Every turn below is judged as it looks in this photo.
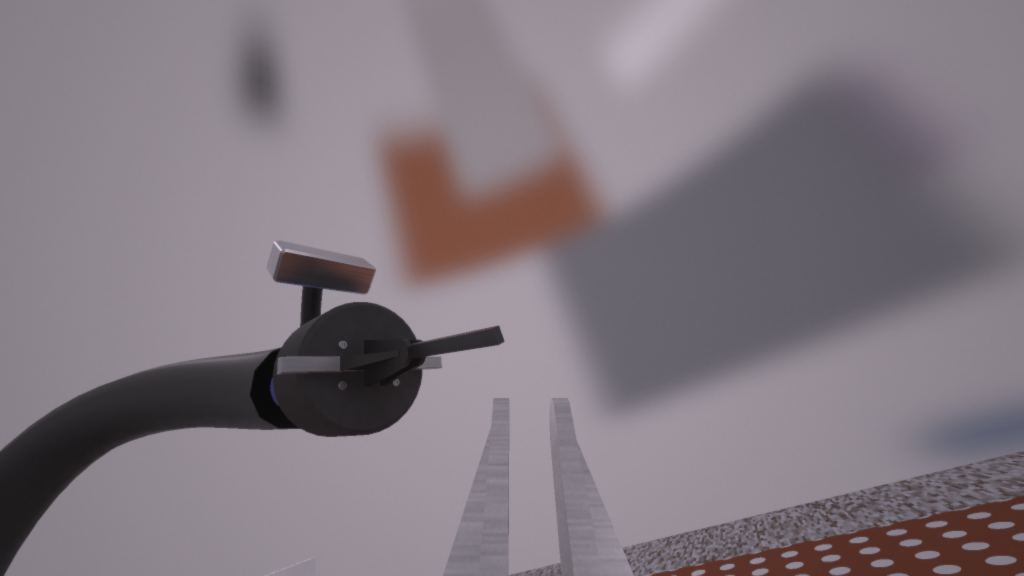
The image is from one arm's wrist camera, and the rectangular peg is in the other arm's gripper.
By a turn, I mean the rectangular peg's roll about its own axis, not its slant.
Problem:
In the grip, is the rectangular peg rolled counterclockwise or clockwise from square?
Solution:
Counterclockwise
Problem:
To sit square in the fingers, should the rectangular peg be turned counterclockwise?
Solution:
No
